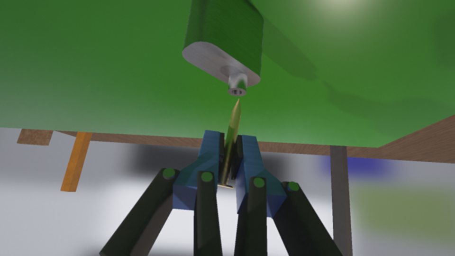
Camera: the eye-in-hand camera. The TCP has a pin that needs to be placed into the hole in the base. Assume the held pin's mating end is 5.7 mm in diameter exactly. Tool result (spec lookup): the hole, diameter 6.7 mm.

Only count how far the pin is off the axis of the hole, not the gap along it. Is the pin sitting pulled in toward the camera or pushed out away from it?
Pulled in toward the camera, 6.7 mm.
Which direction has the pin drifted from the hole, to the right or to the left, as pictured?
It has drifted to the right.
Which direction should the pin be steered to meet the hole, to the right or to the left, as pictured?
It should be steered to the left.
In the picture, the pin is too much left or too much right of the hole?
Too much right
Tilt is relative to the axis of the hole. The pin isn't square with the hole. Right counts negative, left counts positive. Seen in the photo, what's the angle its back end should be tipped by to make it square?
-6°
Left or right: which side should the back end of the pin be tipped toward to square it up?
Right
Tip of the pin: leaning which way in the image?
Right
